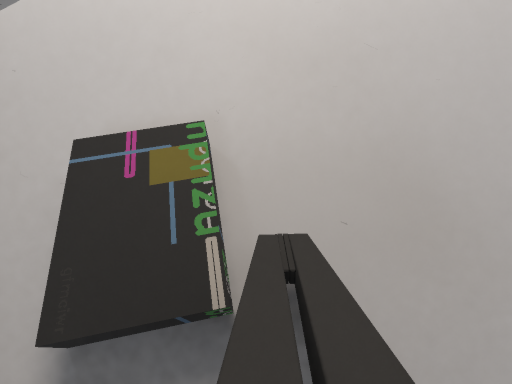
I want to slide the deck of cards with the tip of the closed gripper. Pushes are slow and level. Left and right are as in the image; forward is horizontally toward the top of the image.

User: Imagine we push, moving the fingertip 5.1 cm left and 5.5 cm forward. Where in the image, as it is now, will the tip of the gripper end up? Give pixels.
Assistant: (175, 135)

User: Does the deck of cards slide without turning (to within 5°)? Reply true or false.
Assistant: false

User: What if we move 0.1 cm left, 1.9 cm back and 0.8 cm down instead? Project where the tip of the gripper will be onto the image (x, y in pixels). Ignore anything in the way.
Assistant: (281, 294)
